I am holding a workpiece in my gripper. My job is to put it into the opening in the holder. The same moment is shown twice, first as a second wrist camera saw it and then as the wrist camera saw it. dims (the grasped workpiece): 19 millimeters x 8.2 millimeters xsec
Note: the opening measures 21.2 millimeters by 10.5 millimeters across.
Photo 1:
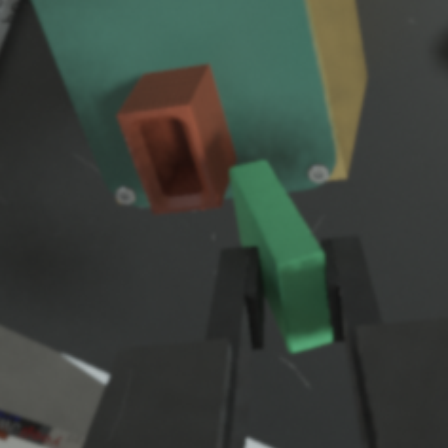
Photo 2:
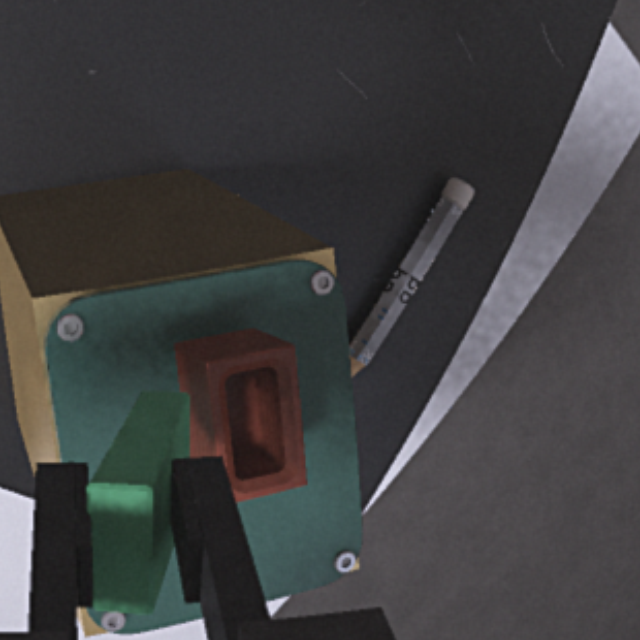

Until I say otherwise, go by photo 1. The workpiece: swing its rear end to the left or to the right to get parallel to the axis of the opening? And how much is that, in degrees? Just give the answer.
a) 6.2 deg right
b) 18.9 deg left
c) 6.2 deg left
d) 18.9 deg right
b
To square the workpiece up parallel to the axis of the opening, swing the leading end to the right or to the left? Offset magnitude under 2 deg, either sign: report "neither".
Right
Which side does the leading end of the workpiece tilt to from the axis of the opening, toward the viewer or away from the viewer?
Away
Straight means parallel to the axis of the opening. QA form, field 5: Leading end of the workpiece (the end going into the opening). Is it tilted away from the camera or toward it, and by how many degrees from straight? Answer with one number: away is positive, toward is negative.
15.1°
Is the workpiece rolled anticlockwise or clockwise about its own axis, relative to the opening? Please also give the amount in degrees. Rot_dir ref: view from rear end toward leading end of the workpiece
Clockwise, 6.1 deg
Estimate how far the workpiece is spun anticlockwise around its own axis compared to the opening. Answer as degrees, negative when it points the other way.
-6.1
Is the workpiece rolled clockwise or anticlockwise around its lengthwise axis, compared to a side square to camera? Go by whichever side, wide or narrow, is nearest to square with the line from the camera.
Clockwise
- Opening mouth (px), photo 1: [169, 163]
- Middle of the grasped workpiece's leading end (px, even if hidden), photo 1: [253, 201]
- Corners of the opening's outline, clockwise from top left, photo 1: [135, 127], [178, 121], [203, 198], [162, 202]
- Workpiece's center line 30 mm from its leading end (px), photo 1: [293, 279]
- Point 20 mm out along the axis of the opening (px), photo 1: [145, 215]
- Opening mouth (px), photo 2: [259, 426]
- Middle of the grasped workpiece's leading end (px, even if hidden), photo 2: [165, 444]
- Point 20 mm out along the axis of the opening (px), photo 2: [302, 456]
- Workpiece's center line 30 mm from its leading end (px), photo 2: [132, 525]
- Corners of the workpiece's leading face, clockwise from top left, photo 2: [143, 392], [186, 394], [187, 494], [145, 492]
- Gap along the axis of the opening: 12.4 mm
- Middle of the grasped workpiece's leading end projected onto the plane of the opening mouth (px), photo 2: [147, 425]
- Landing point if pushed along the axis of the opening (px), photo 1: [261, 170]
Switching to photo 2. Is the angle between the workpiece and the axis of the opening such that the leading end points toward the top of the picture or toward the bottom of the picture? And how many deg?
Up, 5.6 deg
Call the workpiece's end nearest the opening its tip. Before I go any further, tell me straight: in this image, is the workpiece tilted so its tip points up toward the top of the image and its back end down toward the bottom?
Yes
